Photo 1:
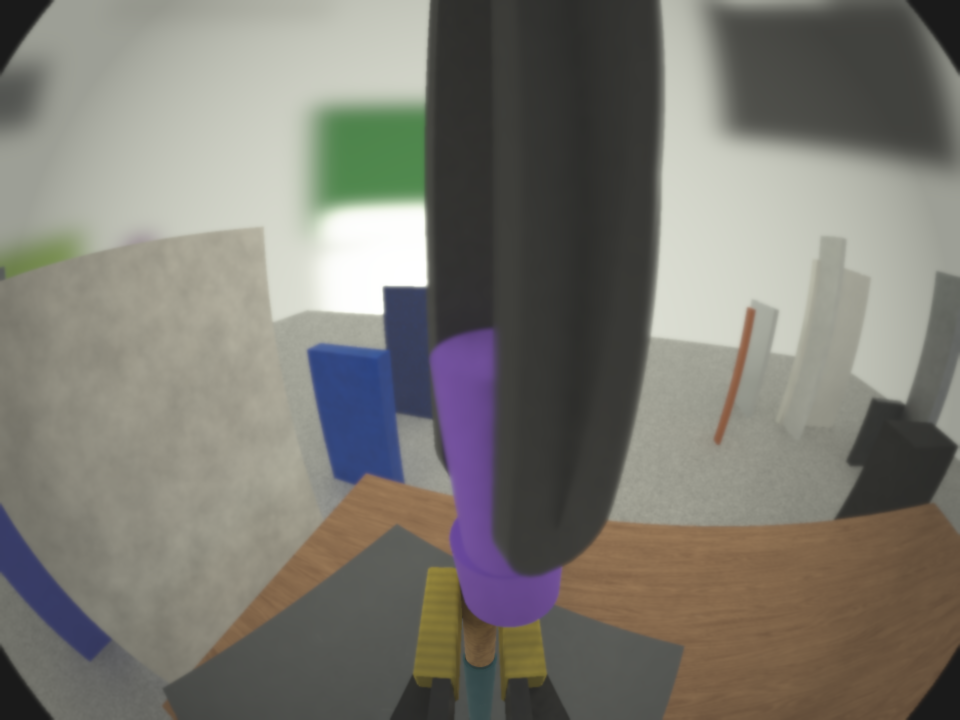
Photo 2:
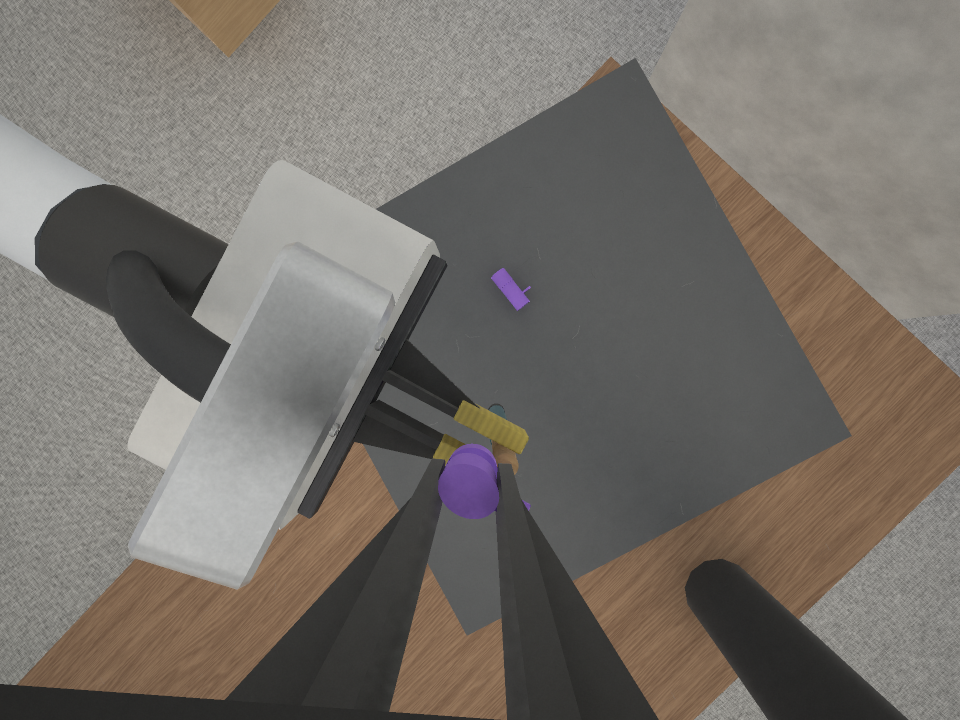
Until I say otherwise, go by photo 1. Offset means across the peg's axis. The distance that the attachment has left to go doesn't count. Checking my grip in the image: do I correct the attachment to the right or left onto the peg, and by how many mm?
Left, 6.1 mm

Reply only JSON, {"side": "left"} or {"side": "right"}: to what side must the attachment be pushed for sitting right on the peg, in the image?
{"side": "left"}

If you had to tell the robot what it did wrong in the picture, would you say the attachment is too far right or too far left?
I'd say it's too far right.

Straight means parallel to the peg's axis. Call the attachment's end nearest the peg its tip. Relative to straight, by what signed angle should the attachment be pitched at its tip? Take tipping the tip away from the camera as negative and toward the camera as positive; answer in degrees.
+3°

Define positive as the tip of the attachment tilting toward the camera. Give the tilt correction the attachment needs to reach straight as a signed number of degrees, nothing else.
3

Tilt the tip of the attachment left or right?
Left

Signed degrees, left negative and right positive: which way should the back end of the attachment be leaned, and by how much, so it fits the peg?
+5°

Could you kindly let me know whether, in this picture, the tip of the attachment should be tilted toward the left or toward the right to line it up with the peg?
The tip should be tilted toward the left.

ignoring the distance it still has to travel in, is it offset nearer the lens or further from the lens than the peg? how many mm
nearer the lens, 10.0 mm
